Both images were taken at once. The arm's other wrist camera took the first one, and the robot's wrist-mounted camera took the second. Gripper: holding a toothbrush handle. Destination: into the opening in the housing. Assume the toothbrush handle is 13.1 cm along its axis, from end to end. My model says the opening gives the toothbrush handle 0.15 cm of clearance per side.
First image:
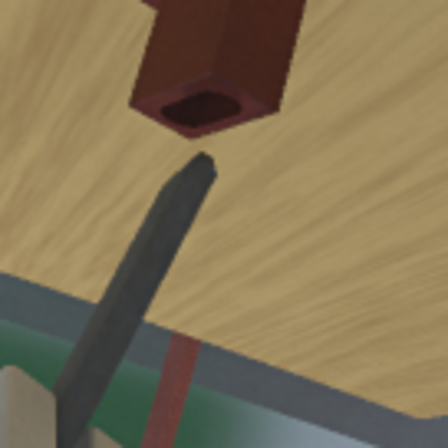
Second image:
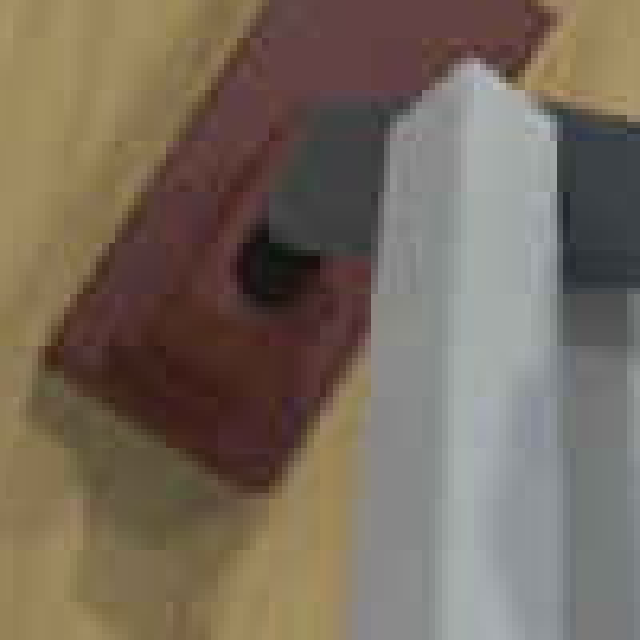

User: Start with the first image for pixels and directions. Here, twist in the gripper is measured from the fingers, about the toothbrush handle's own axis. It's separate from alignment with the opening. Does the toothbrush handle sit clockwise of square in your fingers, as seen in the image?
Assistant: No
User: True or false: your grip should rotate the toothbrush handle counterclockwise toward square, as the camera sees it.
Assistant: False
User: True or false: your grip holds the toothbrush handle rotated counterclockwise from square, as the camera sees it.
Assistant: True
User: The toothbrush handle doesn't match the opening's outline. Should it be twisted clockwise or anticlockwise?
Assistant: clockwise
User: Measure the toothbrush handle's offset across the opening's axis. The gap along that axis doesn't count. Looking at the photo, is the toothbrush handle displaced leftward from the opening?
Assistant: No
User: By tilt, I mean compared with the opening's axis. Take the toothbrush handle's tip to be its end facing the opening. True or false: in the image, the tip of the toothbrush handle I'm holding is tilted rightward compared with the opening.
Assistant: True
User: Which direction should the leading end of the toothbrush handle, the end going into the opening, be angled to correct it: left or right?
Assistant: left
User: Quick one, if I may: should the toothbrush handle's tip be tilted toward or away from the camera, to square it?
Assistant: Toward
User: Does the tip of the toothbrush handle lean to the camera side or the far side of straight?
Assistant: It leans to the far side, by 13°.
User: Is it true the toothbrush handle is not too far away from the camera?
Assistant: No
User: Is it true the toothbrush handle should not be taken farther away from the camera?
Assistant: Yes
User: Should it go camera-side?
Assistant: Yes.
